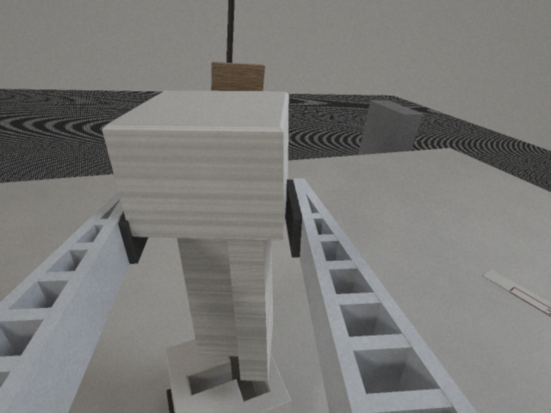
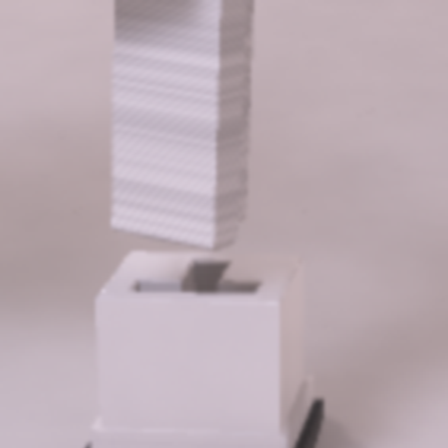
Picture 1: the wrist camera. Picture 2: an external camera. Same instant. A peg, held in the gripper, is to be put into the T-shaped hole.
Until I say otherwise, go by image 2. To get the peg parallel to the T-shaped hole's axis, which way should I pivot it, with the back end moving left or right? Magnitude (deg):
3° left

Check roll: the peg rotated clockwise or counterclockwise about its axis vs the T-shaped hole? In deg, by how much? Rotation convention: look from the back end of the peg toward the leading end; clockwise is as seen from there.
25° clockwise

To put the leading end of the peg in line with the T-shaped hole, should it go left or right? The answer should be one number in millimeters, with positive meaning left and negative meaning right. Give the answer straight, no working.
-0.9

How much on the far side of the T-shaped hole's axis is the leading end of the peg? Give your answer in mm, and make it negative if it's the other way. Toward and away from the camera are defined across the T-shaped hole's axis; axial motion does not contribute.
-5.8

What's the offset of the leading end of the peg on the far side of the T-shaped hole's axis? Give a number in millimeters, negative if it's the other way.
-5.8
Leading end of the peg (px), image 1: [235, 349]
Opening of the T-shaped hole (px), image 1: [224, 372]
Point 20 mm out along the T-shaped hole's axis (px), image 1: [220, 342]
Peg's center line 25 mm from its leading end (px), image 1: [231, 305]
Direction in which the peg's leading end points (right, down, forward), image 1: [0.00, 0.86, 0.50]
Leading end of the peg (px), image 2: [197, 231]
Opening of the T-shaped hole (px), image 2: [202, 275]
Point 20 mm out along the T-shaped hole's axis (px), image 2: [200, 192]
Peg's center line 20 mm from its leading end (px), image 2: [199, 146]
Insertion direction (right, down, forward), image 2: [0.01, 0.90, 0.44]
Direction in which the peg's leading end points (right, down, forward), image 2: [-0.03, 0.90, 0.44]
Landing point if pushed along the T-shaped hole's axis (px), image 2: [198, 282]
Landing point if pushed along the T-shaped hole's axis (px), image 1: [237, 367]
